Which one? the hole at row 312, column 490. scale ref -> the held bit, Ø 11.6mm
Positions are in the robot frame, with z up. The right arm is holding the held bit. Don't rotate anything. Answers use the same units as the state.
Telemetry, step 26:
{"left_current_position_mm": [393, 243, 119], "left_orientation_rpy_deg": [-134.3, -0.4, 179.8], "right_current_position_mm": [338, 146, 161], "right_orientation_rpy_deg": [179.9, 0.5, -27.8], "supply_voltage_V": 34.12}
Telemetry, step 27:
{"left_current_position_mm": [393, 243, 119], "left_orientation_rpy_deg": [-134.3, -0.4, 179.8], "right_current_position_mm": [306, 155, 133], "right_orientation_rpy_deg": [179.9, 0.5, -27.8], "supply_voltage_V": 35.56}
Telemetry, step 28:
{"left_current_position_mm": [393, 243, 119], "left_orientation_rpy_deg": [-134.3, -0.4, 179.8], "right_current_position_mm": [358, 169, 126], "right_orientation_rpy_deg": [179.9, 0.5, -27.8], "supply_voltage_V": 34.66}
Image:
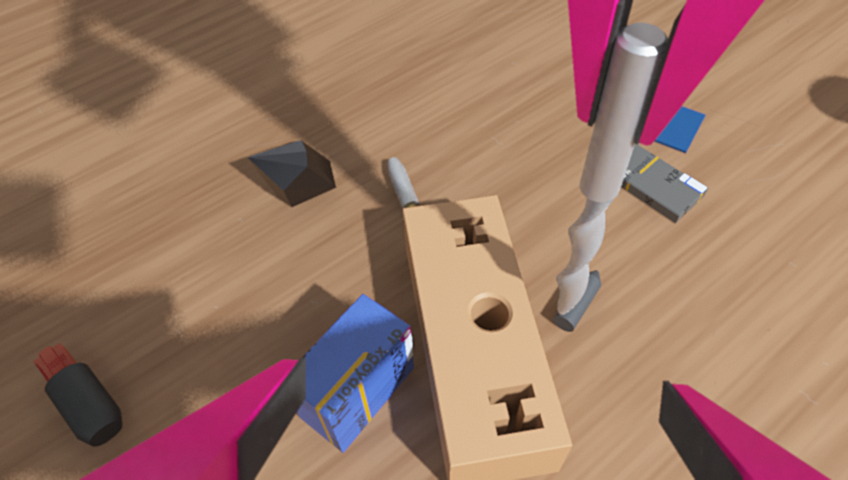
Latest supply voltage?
34.66 V
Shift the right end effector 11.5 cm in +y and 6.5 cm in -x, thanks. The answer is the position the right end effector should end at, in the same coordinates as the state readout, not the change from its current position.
[293, 284, 126]
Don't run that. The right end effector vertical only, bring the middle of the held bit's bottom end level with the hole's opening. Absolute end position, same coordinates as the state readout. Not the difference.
[358, 169, 123]
